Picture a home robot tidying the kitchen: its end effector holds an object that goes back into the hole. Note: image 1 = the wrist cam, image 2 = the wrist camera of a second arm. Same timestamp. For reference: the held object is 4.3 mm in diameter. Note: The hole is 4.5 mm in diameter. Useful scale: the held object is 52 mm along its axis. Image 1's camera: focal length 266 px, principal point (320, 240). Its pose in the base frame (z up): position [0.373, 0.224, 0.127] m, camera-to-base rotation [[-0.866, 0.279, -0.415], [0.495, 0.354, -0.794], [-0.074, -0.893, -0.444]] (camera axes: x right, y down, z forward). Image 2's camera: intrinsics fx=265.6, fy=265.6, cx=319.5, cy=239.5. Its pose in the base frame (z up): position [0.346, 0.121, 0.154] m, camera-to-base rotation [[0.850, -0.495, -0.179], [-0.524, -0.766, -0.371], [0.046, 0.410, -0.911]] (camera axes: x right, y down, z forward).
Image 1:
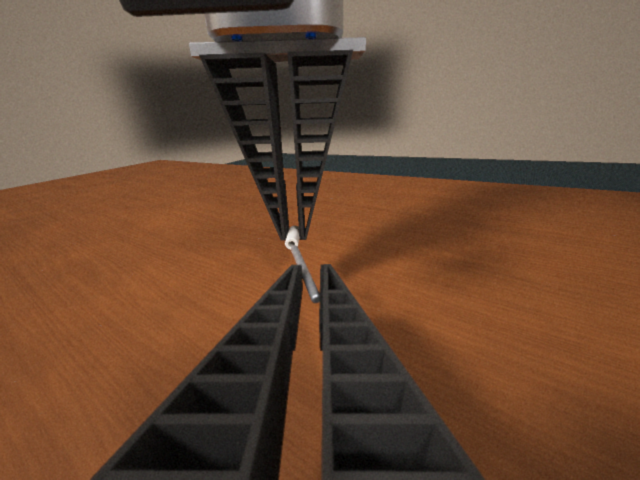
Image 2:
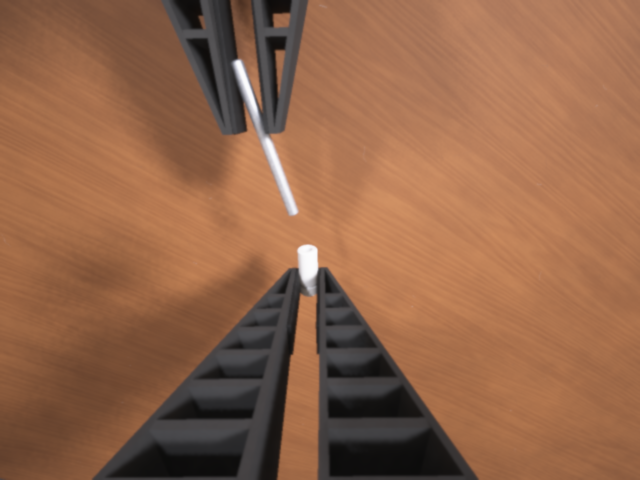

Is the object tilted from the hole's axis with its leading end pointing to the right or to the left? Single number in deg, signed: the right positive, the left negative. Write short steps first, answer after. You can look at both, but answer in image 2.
Leading end at (293, 213)
50 mm back along its center line: (238, 68)
If it were straight, that would be at (283, 59)
The difference has a component of 45.9 px to the left
At about 3.31 px/mm, that's 45.9 / 3.31 = 13.9 mm
Its rear end leans asin(13.9 / 50) = 16° that way, so its leading end points to the right
Final answer: 16
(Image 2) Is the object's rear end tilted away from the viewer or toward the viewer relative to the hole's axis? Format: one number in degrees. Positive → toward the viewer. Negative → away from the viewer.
0
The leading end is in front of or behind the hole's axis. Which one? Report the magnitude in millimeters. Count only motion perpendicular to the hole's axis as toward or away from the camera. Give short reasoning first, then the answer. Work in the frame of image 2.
Image 2: leading end at (293, 213), hole at (307, 249)
Image 1: leading end at (294, 248), hole at (291, 244)
Let g be the gap along the axis, d the offset away from image 2's camera, and s the offset to the right in image 2
s ≈ -4.7 mm
In image 2 it looks 13.9 mm out along the axis: 0.88 g + 0.47 d + 0.01 s = 13.9
In image 1 it looks 1.8 mm out along the axis: 0.45 g + 0.83 d + 0.33 s = 1.8
Solving: g = 19.3 mm, d = -6.4 mm
Final answer: In front, 6.4 mm
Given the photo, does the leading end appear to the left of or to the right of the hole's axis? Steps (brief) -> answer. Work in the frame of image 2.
Leading end at (293, 213), hole at (307, 249)
Gap along the axis ≈ 19.0 mm
Pushed straight in, it lands at (296, 256)
Its miss has a component of 10.9 px to the left
Scale that way ≈ 2.33 px/mm
Offset = 10.9 / 2.33 = 4.7 mm
Final answer: Left
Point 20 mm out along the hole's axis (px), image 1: (287, 259)
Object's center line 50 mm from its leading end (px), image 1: (315, 297)
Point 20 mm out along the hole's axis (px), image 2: (305, 205)
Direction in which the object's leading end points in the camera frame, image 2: [0.30, 0.85, 0.44]
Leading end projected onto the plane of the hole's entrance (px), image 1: (297, 234)
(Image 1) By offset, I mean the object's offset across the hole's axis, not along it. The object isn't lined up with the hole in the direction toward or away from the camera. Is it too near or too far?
Too near
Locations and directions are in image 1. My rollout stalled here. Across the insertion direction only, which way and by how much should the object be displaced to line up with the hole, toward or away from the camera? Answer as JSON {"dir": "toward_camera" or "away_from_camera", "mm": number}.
{"dir": "away_from_camera", "mm": 7.5}
